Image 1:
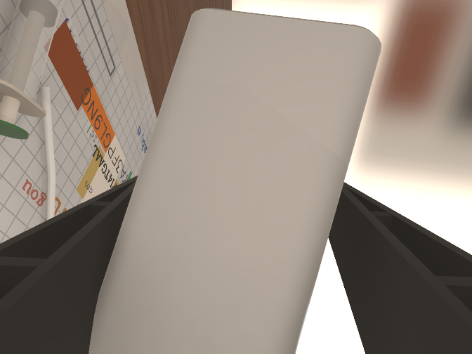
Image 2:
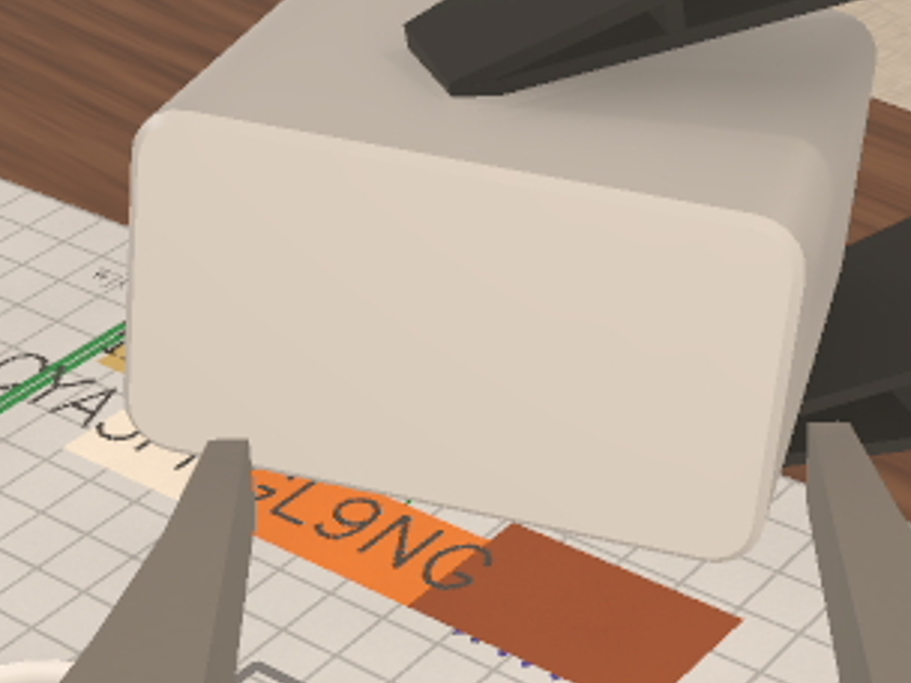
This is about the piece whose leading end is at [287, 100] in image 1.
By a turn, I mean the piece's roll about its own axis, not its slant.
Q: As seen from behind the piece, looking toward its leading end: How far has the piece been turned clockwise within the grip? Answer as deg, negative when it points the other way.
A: -11
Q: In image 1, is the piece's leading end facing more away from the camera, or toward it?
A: away
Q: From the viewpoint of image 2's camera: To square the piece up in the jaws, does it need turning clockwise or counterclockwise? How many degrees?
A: counterclockwise, 11°
